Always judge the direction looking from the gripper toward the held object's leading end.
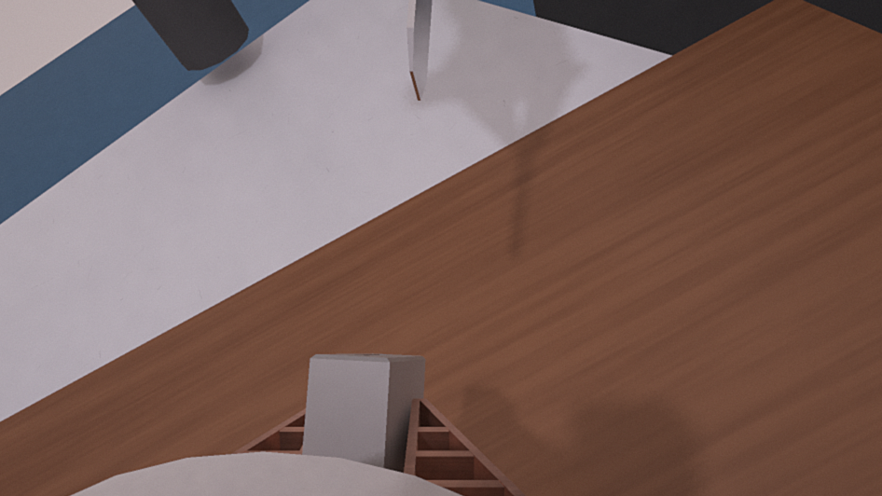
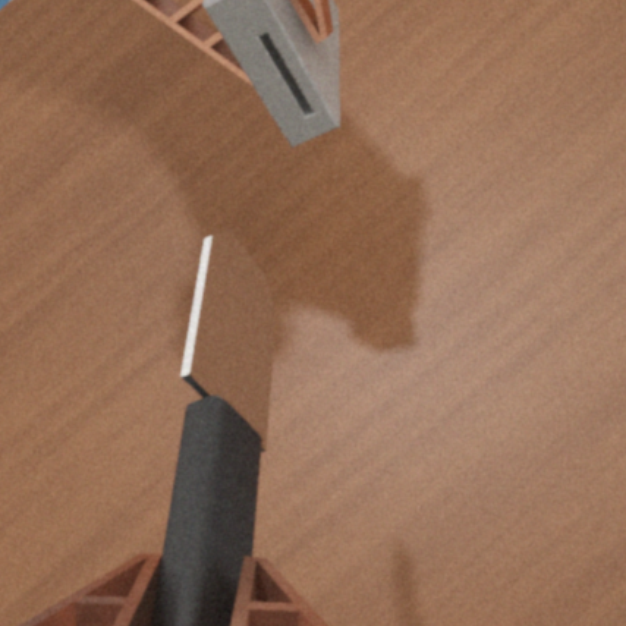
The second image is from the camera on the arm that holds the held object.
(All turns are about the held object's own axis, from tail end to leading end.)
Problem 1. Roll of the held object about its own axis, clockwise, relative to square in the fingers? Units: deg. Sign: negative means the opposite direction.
-30
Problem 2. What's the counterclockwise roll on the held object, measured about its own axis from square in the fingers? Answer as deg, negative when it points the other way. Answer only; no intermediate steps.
30
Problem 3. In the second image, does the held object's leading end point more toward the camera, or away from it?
Away
